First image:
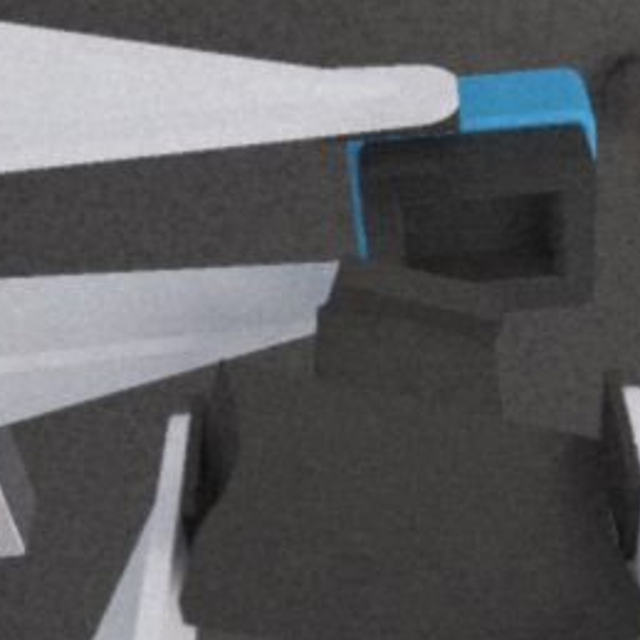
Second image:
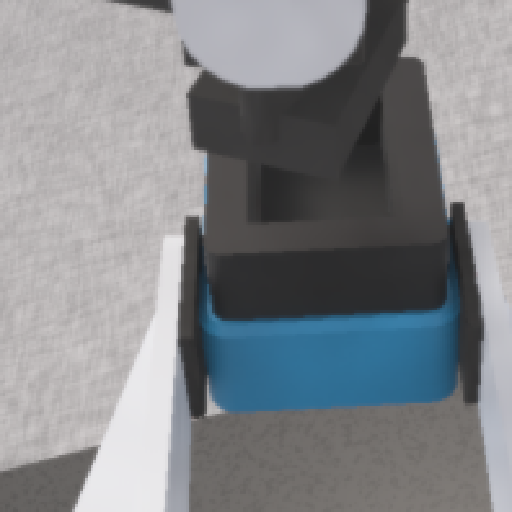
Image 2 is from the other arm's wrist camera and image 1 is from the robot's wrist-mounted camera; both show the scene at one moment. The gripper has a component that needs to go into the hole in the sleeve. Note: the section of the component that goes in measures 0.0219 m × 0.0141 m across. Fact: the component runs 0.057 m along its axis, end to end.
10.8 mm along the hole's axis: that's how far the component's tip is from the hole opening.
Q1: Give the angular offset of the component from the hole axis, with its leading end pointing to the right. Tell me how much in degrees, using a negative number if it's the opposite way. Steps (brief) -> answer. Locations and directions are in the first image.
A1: Leading end at (406, 288)
50 mm back along its center line: (414, 568)
If it were straight, that would be at (430, 561)
The difference has a component of 17.4 px to the left
At about 9.02 px/mm, that's 17.4 / 9.02 = 1.9 mm
Its back end leans asin(1.9 / 50) = 2° that way, so its leading end points to the right
So: 2
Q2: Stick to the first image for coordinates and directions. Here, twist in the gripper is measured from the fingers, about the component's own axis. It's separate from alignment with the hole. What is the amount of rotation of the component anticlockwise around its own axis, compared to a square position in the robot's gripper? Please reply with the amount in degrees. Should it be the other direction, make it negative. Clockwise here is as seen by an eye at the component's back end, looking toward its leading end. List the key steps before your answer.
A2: Across its leading end, its midline runs from (369, 279) to (442, 297)
Square in the fingers, that would run from (368, 290) to (444, 286)
So it's rolled about 20° clockwise
So: -20
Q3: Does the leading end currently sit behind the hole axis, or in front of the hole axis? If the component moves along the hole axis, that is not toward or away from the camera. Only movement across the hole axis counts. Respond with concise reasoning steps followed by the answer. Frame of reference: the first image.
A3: The first image: leading end at (406, 288), hole at (481, 244)
The second image: leading end at (305, 135), hole at (321, 147)
Let g be the gap along the axis, d the offset away from the first image's camera, and s the offset to the right in the first image
s ≈ -11.3 mm
In the first image it looks 4.1 mm out along the axis: 0.58 g + 0.81 d + 0.04 s = 4.1
In the second image it looks 1.3 mm out along the axis: 0.78 g + 0.03 d + 0.62 s = 1.3
Solving: g = 10.7 mm, d = -2.1 mm
So: In front
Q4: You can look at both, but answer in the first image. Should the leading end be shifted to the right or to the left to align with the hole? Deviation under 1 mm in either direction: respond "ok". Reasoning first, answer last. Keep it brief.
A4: Leading end at (406, 288), hole at (481, 244)
Gap along the axis ≈ 10.8 mm
Pushed straight in, it lands at (402, 243)
Its miss has a component of 78.3 px to the left
Scale that way ≈ 6.95 px/mm
Offset = 78.3 / 6.95 = 11.3 mm
So: Right
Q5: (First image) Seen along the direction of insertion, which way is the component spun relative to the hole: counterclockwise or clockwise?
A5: It's spun clockwise.
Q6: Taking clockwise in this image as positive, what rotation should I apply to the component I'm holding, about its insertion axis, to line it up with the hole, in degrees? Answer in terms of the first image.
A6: -21°
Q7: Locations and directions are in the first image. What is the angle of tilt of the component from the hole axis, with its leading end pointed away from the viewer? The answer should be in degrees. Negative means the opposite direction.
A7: -1
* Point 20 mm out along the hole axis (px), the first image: (495, 331)
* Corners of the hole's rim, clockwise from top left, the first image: (400, 209), (558, 194), (558, 278), (408, 292)
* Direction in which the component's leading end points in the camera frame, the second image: [0.02, 0.70, 0.71]
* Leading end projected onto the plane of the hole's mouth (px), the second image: (310, 216)
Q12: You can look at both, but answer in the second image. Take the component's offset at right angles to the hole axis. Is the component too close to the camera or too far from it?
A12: Too close
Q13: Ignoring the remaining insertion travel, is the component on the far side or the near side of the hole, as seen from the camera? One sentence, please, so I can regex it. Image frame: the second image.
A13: It is on the near side.
